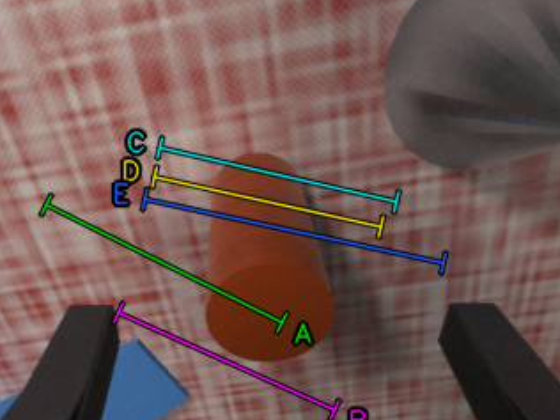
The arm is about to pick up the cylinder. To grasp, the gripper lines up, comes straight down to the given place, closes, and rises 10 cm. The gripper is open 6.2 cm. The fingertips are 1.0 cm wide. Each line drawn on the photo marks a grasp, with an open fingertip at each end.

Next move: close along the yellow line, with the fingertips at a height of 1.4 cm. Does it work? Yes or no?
Yes
